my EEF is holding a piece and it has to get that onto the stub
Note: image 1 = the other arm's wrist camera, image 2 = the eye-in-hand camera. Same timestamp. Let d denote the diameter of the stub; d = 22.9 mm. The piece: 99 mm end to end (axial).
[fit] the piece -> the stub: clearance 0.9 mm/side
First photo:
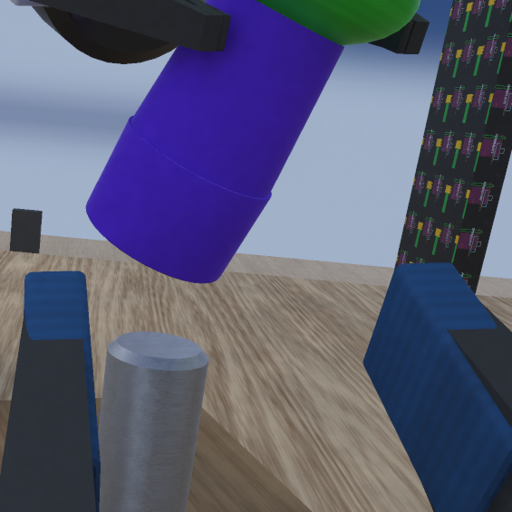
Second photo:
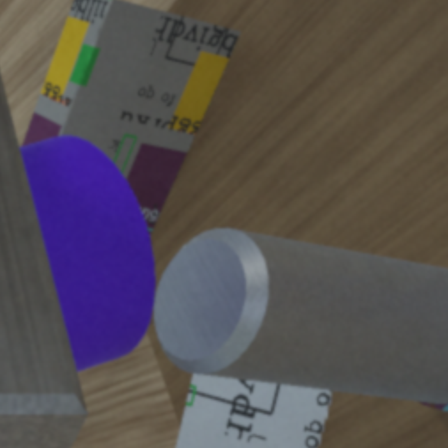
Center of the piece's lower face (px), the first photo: (153, 239)
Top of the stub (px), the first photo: (158, 344)
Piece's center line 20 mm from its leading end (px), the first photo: (199, 158)
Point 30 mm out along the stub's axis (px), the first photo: (175, 211)
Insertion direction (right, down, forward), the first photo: [-0.09, 0.95, 0.29]
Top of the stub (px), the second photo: (197, 299)
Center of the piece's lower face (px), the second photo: (82, 249)
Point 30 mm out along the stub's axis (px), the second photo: (30, 274)
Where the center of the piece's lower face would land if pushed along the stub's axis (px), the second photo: (210, 270)
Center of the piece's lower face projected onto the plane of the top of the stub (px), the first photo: (141, 338)
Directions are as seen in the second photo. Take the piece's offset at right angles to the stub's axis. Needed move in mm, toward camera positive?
-1.1 mm
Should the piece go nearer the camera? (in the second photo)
No
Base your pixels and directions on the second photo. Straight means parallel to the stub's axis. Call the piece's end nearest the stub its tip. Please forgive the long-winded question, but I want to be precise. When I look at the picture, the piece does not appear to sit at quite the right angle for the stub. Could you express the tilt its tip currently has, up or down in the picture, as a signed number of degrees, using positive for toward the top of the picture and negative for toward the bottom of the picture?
+24°
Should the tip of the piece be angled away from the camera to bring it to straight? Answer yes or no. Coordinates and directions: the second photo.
yes
